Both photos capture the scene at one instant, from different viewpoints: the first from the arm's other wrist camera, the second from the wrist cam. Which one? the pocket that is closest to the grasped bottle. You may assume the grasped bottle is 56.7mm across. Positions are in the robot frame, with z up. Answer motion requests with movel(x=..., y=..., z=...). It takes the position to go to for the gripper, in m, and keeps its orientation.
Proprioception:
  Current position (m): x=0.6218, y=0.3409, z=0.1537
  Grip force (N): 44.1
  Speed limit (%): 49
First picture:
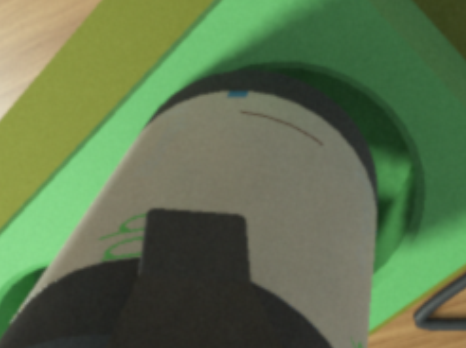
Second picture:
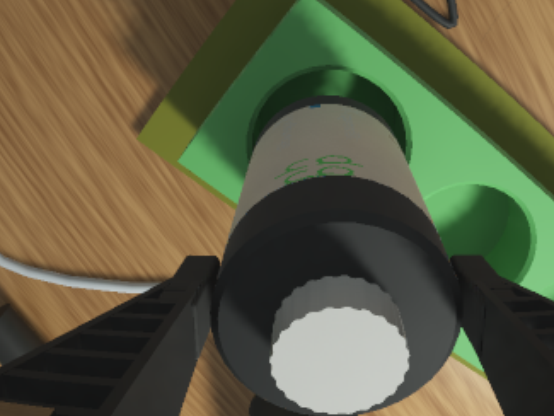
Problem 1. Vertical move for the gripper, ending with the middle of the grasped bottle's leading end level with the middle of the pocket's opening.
movel(x=0.6218, y=0.3409, z=0.1531)
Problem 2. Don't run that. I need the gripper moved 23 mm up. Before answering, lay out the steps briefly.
Now at x=0.6218, y=0.3409, z=0.1537
Move by x=0.0000, y=0.0000, z=0.0230
x: 0.6218 + 0.0000 = 0.6218
y: 0.3409 + 0.0000 = 0.3409
z: 0.1537 + 0.0230 = 0.1767
So: movel(x=0.6218, y=0.3409, z=0.1767)
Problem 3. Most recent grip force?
44.1 N
